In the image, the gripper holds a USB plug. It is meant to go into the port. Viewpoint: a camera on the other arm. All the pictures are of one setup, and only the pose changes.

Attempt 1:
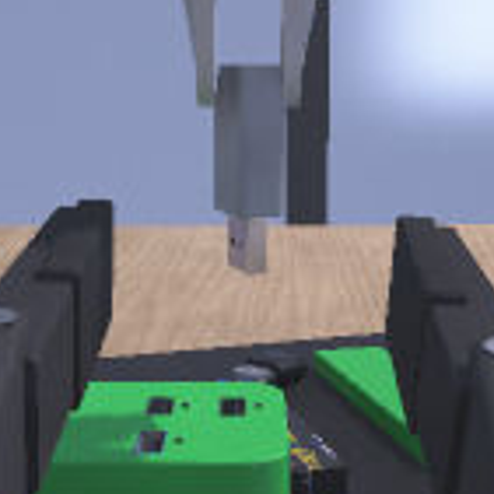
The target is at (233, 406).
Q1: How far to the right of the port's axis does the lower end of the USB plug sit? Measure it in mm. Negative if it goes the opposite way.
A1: 3.1
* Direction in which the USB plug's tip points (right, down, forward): [0.00, 0.98, 0.17]

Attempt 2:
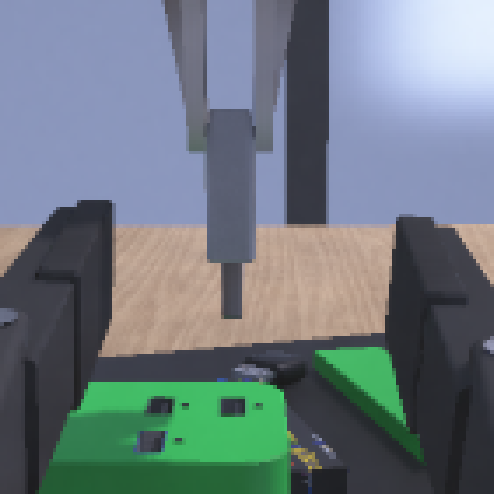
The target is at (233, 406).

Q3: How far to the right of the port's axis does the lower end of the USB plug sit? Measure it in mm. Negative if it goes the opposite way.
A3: 0.0
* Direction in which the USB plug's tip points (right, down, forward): [0.02, 0.99, 0.17]

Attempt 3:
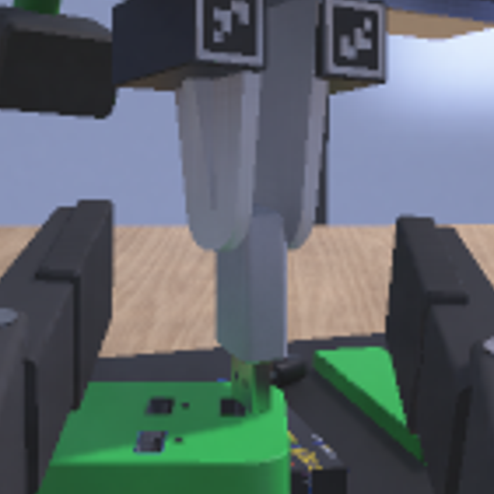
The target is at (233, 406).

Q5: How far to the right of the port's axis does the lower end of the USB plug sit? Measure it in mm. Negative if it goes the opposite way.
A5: 3.9
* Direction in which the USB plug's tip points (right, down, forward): [0.03, 0.97, 0.23]

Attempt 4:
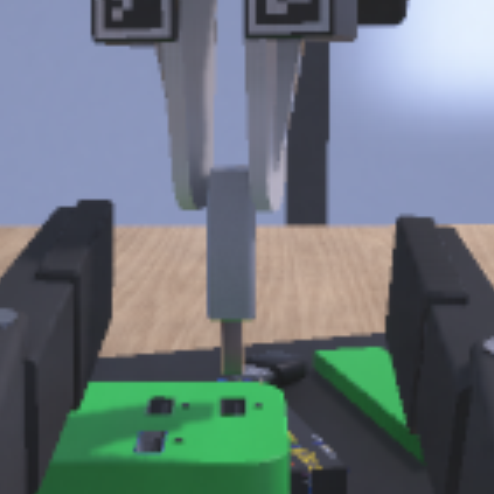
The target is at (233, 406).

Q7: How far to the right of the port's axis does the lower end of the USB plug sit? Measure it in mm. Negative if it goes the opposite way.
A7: 0.0
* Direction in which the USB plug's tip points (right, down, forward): [0.02, 0.99, 0.17]

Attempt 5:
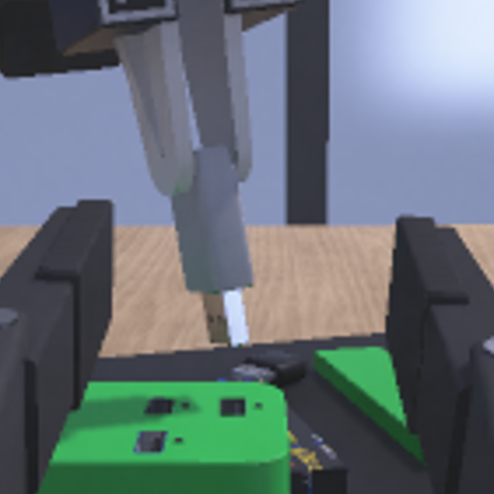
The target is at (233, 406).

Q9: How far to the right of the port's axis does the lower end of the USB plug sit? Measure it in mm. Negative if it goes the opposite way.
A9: -0.8
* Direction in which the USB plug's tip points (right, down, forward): [0.17, 0.98, 0.08]

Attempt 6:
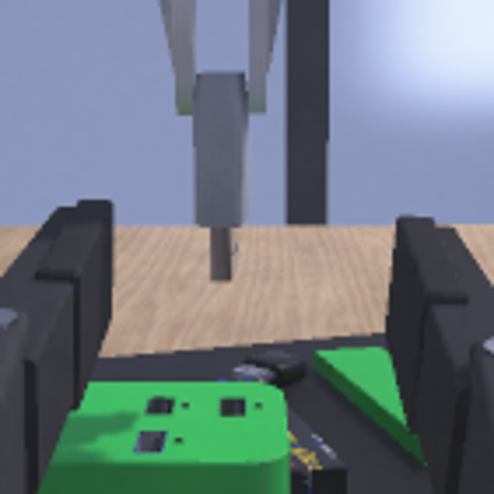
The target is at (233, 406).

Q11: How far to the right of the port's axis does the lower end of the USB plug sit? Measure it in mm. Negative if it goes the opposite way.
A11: -1.6
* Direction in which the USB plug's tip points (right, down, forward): [0.02, 0.98, 0.21]

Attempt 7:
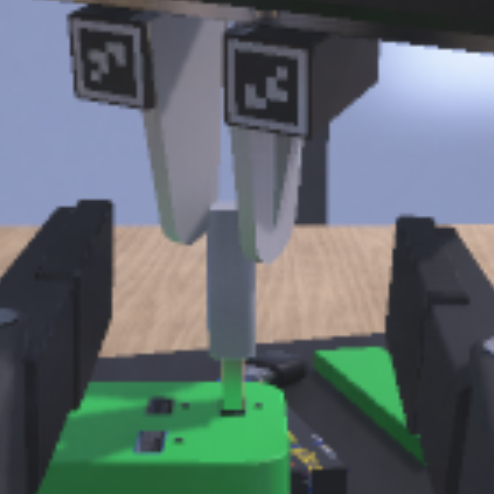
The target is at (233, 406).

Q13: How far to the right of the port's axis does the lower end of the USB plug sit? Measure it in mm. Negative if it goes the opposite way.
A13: 0.0
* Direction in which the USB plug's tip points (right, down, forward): [0.02, 0.98, 0.17]

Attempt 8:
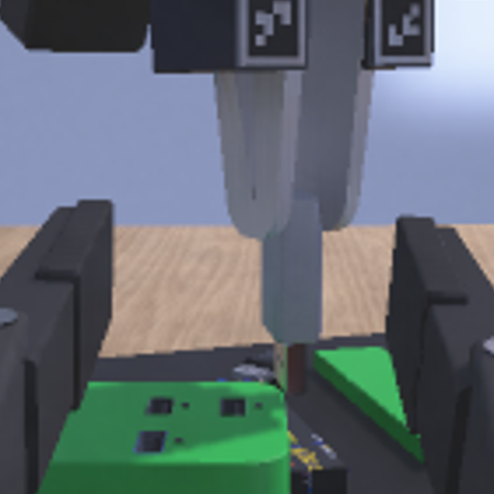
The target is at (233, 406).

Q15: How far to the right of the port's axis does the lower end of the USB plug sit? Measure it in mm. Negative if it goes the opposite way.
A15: 12.4
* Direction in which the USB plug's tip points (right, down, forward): [0.02, 0.98, 0.21]
